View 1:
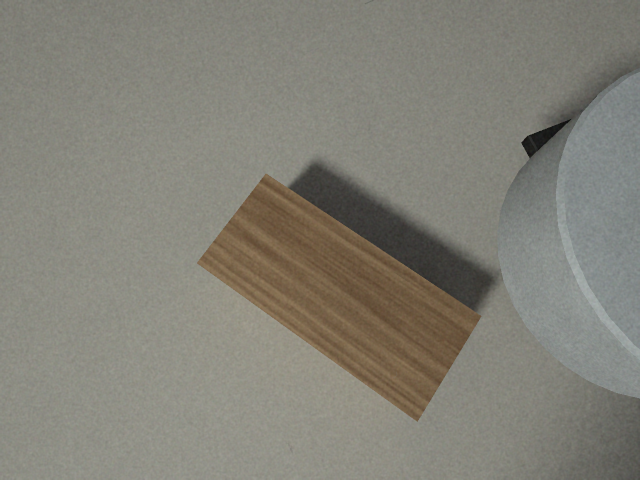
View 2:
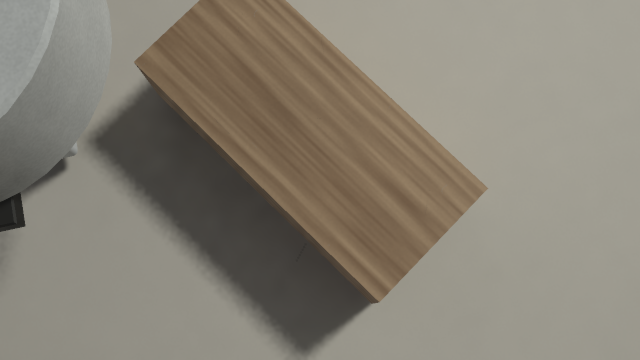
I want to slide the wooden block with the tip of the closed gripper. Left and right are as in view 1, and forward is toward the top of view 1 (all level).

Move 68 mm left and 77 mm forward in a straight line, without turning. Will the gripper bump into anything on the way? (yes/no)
no
